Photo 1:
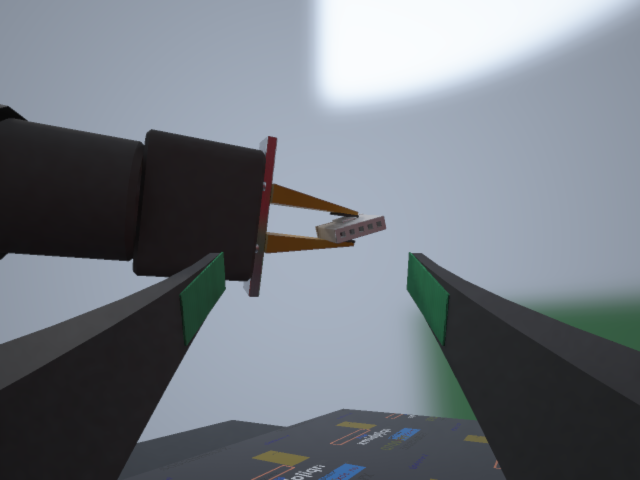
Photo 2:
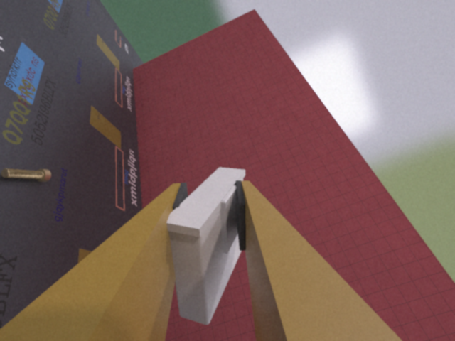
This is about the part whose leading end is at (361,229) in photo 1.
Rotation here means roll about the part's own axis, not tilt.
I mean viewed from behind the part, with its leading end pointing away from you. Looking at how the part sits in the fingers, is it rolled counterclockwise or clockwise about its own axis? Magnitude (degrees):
Clockwise, 21 deg
